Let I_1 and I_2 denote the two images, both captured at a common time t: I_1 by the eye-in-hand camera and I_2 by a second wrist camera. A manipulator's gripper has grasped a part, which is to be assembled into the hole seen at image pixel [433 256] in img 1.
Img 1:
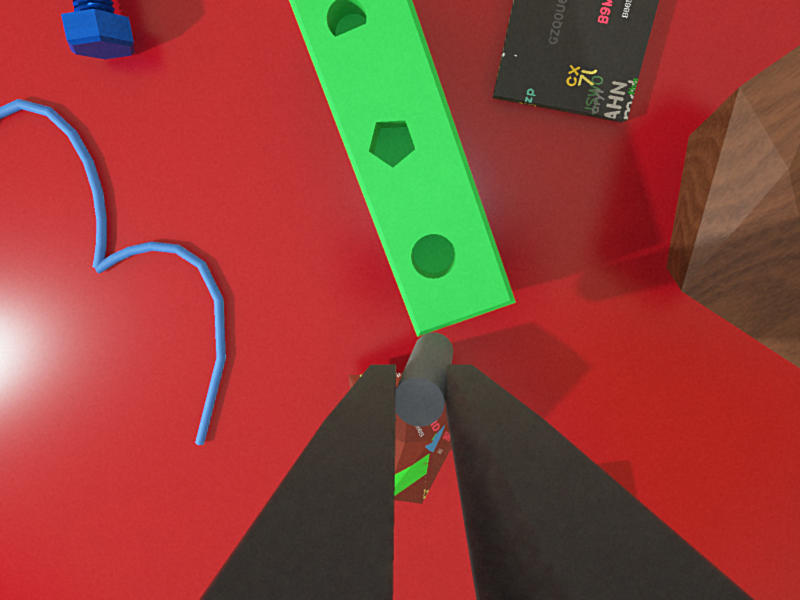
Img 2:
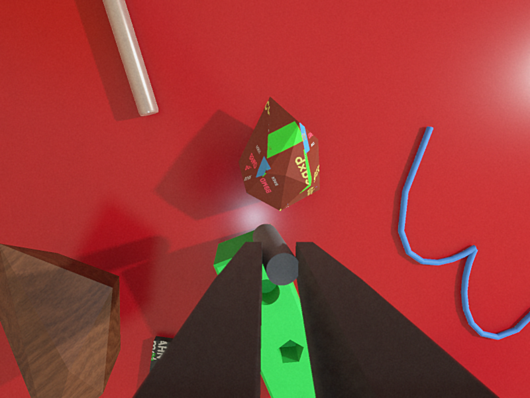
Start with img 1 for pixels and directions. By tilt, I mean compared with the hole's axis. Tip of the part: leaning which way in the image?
Right
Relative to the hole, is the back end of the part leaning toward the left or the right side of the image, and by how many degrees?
Toward the left side, 5 degrees
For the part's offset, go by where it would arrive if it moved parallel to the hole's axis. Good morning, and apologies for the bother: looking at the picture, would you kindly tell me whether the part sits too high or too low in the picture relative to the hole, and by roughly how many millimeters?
Too low, by 28.3 mm
